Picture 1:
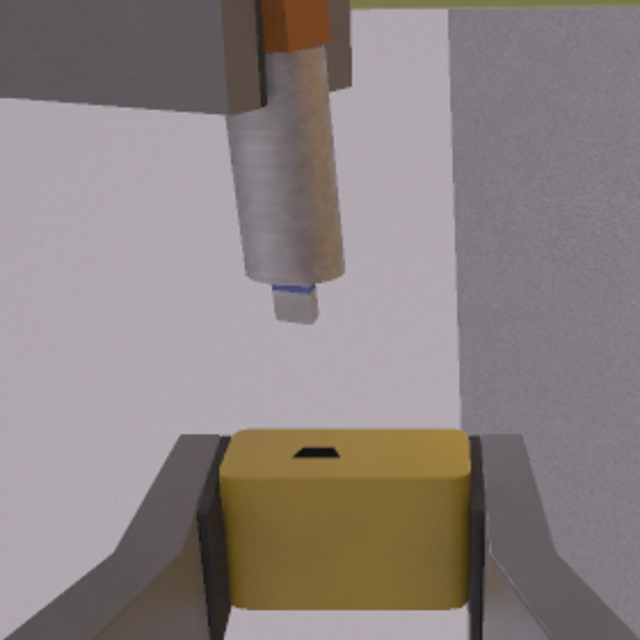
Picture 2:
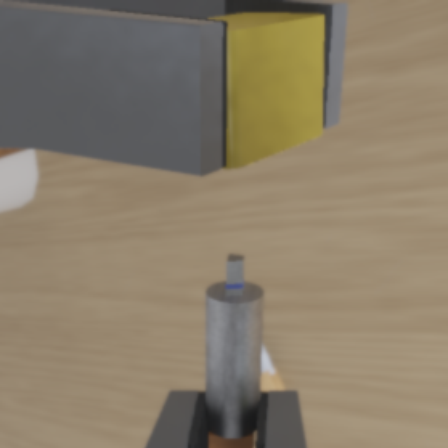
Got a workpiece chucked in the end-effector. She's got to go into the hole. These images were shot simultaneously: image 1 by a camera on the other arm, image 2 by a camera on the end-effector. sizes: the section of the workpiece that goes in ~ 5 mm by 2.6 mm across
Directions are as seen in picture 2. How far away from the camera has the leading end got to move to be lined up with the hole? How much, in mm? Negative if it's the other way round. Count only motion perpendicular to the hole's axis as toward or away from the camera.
1.7

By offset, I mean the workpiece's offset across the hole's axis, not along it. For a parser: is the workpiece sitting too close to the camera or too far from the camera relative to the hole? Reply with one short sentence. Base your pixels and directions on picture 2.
It is too close to the camera.

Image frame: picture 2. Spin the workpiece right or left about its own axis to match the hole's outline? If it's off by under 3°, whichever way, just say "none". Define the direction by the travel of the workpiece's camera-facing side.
left

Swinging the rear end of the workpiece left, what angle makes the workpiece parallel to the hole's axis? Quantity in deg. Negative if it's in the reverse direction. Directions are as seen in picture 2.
-3

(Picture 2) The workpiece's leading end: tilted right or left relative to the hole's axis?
right

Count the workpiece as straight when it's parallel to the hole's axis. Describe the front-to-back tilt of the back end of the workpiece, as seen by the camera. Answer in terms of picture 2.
Leaning toward the camera
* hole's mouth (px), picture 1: [317, 452]
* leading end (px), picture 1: [300, 319]
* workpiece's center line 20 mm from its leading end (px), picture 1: [280, 138]
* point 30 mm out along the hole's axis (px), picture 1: [305, 196]
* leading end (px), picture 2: [235, 257]
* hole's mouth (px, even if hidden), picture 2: [230, 150]
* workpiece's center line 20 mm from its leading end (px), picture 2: [233, 374]
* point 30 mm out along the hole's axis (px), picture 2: [236, 336]
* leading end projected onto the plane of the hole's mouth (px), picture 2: [232, 153]
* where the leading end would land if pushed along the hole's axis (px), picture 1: [307, 448]
